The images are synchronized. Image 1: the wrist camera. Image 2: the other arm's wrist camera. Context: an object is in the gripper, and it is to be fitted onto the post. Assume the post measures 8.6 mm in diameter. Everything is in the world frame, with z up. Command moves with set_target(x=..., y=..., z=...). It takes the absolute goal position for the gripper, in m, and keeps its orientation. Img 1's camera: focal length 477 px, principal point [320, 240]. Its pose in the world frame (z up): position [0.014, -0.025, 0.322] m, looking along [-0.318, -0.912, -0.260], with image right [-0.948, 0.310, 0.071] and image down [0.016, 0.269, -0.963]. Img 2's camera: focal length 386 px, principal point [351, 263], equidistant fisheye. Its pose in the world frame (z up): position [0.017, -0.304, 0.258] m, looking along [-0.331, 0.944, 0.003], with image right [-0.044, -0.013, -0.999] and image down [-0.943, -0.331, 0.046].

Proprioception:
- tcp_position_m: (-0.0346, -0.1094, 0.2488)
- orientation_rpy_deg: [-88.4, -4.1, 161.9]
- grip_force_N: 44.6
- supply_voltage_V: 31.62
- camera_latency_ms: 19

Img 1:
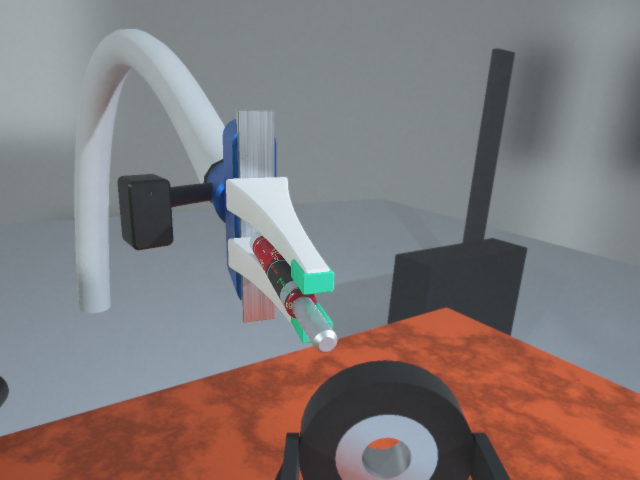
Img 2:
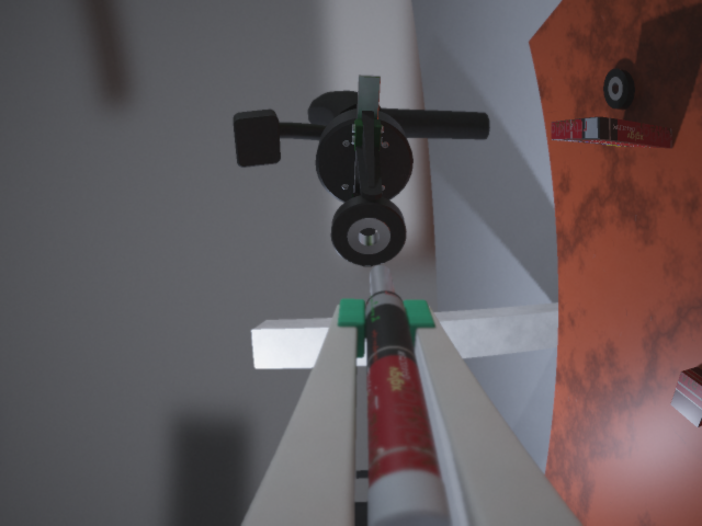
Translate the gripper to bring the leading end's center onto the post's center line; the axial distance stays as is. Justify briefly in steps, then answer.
Now at (-0.0346, -0.1094, 0.2488)
Move by (-0.0024, -0.0001, -0.0034)
x: -0.0346 - 0.0024 = -0.0370
y: -0.1094 - 0.0001 = -0.1095
z: 0.2488 - 0.0034 = 0.2454
=> set_target(x=-0.0370, y=-0.1095, z=0.2454)
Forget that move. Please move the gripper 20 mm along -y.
set_target(x=-0.0346, y=-0.1294, z=0.2488)
